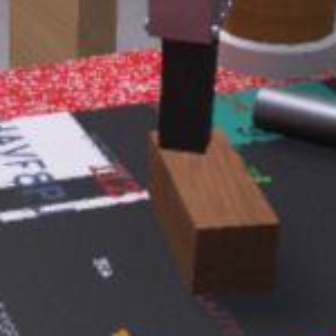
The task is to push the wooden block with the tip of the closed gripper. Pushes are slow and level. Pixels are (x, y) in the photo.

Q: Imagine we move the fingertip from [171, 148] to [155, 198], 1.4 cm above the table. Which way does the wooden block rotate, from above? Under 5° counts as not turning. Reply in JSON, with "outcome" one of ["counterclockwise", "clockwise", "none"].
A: {"outcome": "counterclockwise"}
